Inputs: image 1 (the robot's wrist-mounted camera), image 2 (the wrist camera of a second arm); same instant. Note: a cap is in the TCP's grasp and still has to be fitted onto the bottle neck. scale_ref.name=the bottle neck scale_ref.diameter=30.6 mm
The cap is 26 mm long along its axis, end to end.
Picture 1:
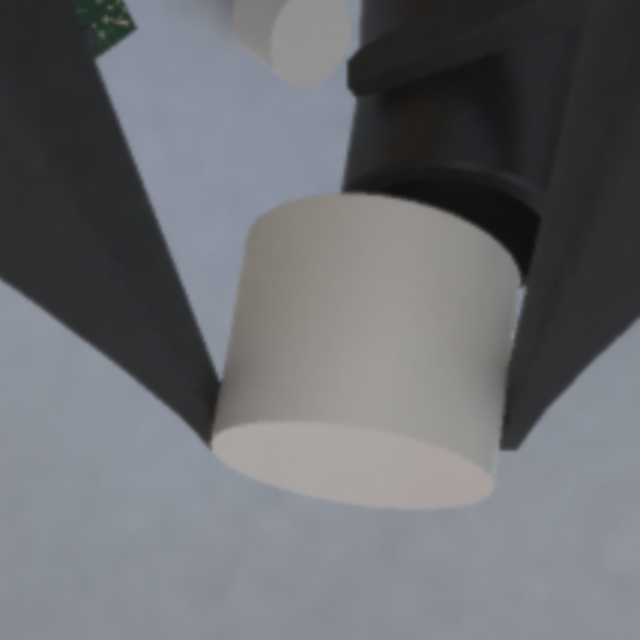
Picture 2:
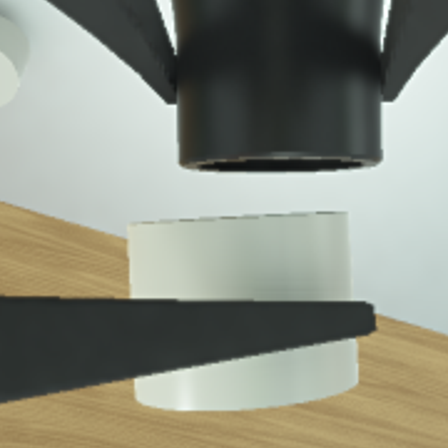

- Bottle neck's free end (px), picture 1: [453, 237]
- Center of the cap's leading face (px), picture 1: [383, 268]
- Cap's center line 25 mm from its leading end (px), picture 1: [354, 461]
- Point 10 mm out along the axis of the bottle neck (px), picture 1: [443, 308]
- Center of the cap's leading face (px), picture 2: [239, 217]
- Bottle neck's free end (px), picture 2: [281, 166]
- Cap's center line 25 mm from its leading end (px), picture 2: [248, 378]
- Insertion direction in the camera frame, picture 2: [-0.02, -1.00, 0.06]
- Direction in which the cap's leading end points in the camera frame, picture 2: [-0.06, -1.00, 0.04]
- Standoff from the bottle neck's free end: 7.4 mm
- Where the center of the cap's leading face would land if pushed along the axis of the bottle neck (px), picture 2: [239, 169]
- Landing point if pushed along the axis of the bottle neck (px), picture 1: [391, 214]
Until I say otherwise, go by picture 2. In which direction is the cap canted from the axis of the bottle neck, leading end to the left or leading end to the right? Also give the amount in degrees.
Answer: Left, 2°
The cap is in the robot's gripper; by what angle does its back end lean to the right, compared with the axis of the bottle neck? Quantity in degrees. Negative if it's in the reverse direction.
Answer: 2
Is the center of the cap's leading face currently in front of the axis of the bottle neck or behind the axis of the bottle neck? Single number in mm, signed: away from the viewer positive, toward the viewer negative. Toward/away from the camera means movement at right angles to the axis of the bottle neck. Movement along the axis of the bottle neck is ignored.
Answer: 6.0
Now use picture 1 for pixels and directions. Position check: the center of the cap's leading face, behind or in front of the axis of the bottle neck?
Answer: In front
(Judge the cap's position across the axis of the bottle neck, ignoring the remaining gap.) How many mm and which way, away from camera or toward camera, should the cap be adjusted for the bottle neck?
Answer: 2.9 mm away from the camera.
